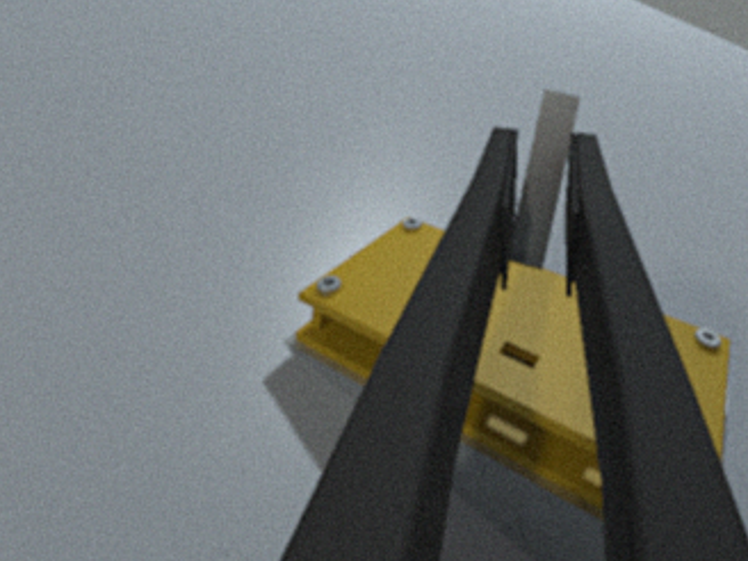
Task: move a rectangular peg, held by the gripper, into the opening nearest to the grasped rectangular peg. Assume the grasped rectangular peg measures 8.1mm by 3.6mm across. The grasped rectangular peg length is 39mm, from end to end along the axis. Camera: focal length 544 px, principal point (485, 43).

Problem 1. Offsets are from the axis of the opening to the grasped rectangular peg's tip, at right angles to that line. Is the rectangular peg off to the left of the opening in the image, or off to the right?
It's off to the left.
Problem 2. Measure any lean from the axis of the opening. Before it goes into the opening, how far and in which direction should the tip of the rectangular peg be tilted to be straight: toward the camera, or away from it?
16° away from the camera
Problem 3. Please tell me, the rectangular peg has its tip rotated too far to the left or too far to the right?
Too far to the left.
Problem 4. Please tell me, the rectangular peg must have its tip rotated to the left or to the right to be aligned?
To the right.
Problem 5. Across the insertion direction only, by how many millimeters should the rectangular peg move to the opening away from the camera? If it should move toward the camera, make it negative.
+4.4 mm
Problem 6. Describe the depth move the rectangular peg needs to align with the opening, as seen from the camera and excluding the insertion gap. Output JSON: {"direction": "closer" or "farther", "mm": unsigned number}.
{"direction": "farther", "mm": 4.4}
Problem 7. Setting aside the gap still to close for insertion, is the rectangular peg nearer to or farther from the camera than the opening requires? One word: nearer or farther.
nearer
